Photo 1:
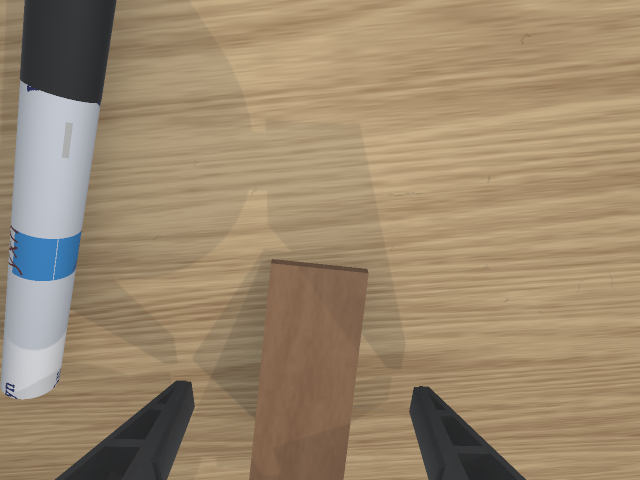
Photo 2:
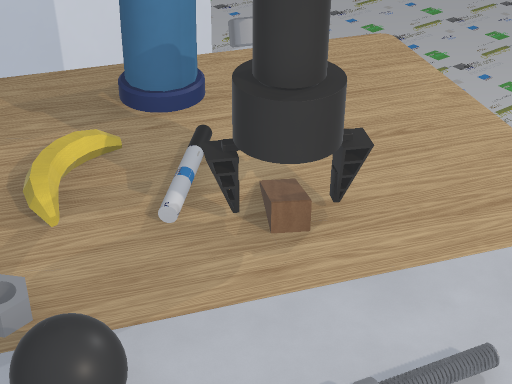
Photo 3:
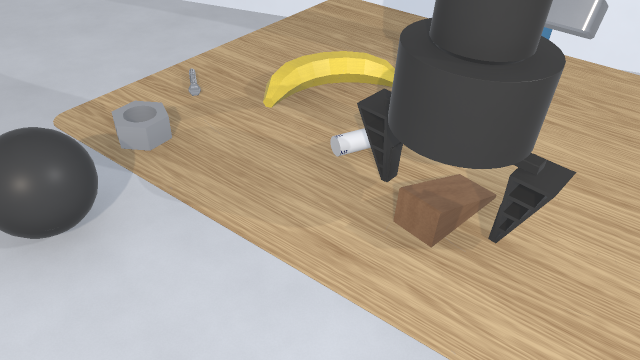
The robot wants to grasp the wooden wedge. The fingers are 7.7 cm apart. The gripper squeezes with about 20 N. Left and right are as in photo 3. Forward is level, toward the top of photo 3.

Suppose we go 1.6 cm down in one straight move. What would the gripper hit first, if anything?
The table
